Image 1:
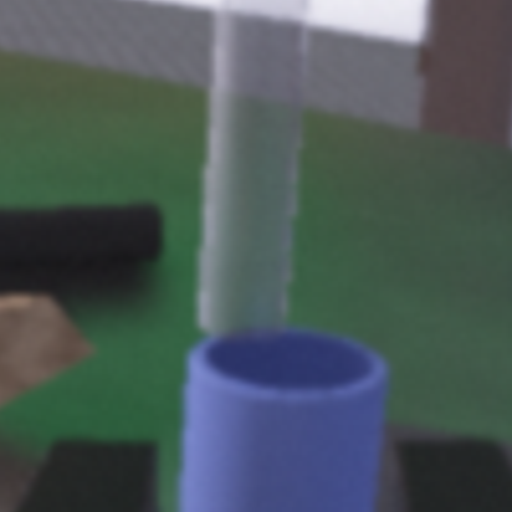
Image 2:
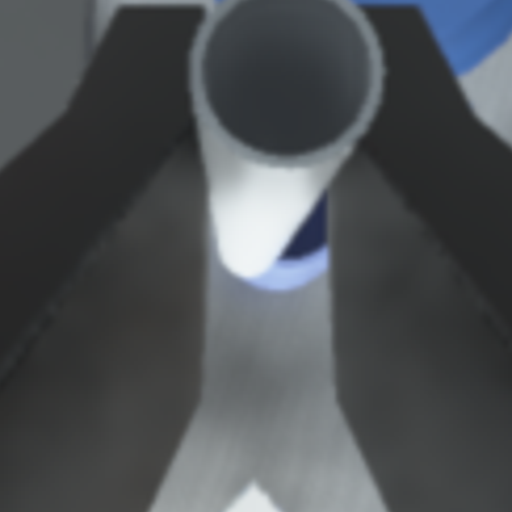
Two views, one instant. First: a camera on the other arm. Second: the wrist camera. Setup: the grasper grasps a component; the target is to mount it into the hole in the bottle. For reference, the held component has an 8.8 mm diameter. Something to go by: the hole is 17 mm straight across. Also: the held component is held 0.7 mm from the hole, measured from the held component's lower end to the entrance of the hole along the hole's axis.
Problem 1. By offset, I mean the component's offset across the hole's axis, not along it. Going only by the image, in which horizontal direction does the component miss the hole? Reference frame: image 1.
Leftward

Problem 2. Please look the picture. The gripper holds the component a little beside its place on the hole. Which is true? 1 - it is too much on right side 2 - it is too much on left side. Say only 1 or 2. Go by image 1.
2

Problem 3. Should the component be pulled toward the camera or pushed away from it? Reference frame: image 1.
pulled
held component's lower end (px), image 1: (241, 326)
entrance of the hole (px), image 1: (289, 360)
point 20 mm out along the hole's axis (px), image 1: (304, 165)
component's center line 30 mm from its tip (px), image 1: (261, 40)
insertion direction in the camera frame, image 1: [-0.07, 0.96, 0.28]
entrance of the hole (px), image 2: (288, 203)
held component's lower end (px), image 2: (248, 245)
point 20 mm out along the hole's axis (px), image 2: (293, 192)
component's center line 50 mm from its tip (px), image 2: (253, 225)
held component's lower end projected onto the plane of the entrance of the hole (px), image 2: (248, 246)
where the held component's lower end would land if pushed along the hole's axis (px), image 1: (241, 332)
